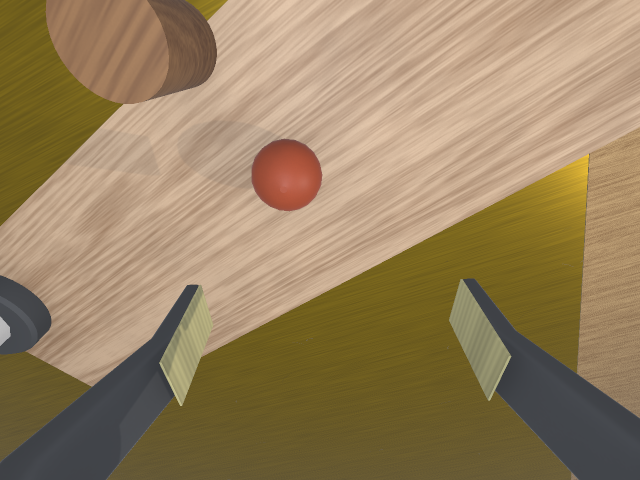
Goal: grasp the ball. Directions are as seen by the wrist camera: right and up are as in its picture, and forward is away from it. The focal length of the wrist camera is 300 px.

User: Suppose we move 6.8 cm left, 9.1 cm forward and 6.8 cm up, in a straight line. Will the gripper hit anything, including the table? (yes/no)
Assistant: yes
